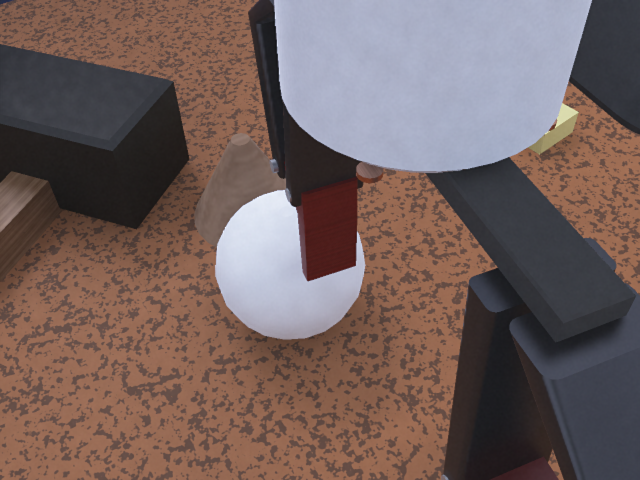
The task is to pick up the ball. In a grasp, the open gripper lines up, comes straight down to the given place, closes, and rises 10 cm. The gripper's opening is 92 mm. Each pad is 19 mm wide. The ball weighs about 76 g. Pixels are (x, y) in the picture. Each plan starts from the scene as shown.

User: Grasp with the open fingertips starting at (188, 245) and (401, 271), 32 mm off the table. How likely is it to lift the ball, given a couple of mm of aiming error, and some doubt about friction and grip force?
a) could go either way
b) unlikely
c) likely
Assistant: c

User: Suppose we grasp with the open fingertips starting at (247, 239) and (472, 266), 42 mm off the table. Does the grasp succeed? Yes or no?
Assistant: No

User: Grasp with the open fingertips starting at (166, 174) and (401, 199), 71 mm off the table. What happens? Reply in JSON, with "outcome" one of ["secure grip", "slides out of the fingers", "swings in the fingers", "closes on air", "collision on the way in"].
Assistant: {"outcome": "closes on air"}

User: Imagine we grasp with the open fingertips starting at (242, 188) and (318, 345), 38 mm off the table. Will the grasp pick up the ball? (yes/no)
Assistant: yes
